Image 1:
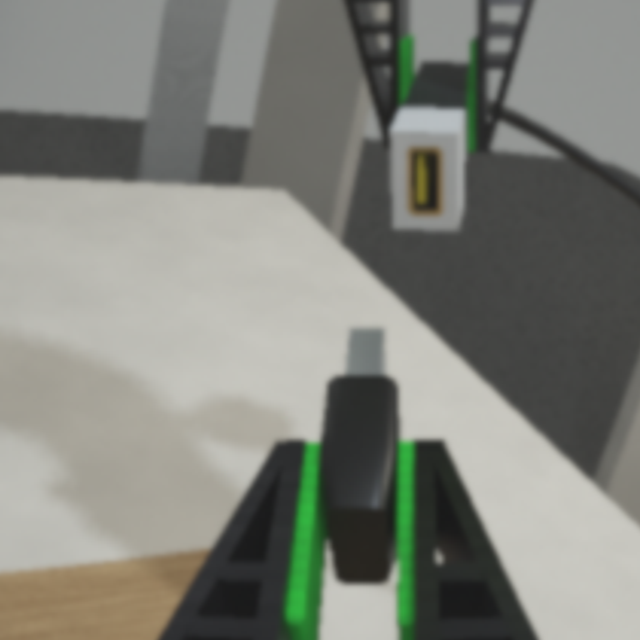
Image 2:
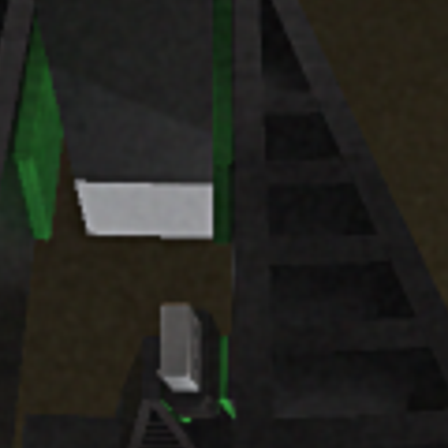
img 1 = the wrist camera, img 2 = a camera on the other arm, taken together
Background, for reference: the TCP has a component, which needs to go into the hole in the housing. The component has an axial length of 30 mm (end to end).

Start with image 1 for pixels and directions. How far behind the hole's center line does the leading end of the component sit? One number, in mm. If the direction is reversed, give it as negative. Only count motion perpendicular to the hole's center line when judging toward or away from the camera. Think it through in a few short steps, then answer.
Image 1: tip at (369, 364), hole at (425, 181)
Image 2: tip at (174, 339), hole at (153, 150)
Let g be the gap along the axis, d the offset away from image 1's camera, and s the offset to the right in image 1
s ≈ -0.3 mm
In image 1 it looks 24.1 mm out along the axis: 0.42 g + 0.91 d = 24.1
In image 2 it looks 30.6 mm out along the axis: 0.45 g - 0.88 d - 0.13 s = 30.6
Solving: g = 62.9 mm, d = -2.6 mm
Answer: -2.6

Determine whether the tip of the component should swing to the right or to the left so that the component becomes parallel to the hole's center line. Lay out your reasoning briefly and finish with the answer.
Tip at (369, 364)
30 mm back along its center line: (359, 546)
If it were straight, that would be at (319, 533)
The difference has a component of 42.4 px to the right
At about 9.91 px/mm, that's 42.4 / 9.91 = 4.3 mm
Its back end leans asin(4.3 / 30) = 8° that way, so its tip points to the left
Answer: right
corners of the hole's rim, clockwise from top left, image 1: (411, 150), (438, 151), (438, 212), (412, 210)
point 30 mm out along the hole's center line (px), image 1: (402, 257)
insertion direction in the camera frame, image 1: [0.12, -0.46, 0.88]
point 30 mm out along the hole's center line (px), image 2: (164, 251)
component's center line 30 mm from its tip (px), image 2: (202, 377)
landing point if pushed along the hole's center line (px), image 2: (156, 169)
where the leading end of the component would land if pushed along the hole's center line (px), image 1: (426, 170)
